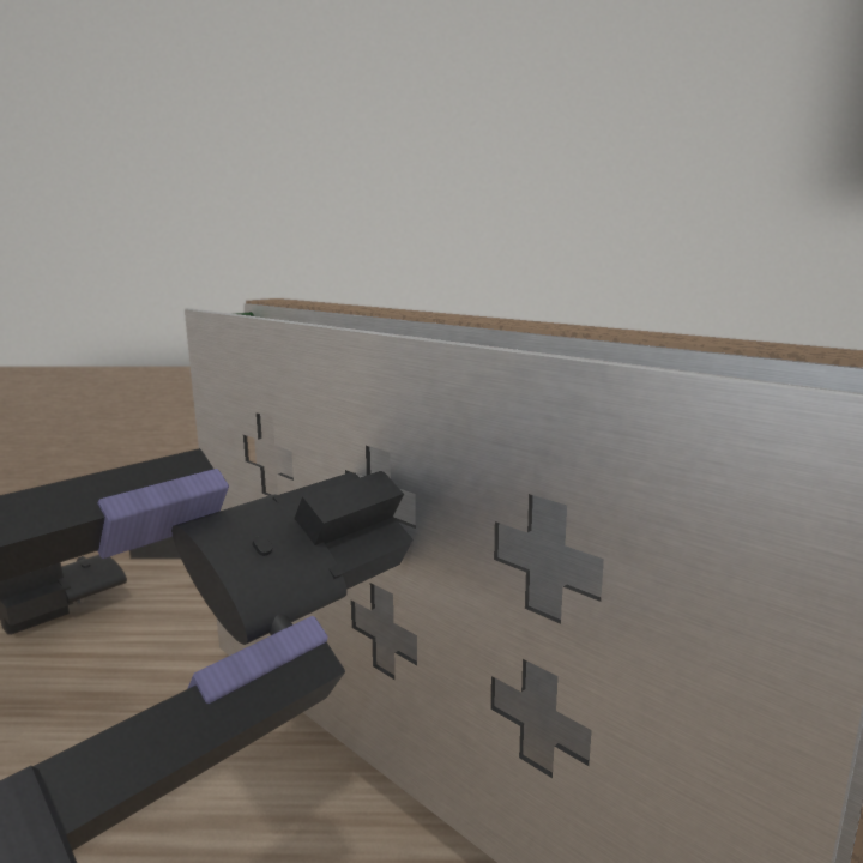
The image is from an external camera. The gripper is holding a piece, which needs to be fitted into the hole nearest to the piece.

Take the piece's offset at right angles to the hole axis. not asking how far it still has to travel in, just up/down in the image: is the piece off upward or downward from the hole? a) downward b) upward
a
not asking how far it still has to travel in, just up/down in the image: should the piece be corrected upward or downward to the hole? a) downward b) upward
b
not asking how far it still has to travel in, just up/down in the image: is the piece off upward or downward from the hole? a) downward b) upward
a
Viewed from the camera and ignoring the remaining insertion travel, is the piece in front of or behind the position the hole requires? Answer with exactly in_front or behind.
behind
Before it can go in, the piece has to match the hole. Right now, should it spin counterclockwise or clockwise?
counterclockwise
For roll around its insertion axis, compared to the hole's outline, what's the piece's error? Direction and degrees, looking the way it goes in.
Clockwise 30°
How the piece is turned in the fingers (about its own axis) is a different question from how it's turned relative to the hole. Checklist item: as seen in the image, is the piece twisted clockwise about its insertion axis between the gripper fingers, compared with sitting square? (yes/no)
No
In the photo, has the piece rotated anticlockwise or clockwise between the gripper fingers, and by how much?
It has rotated 5° anticlockwise between the fingers.
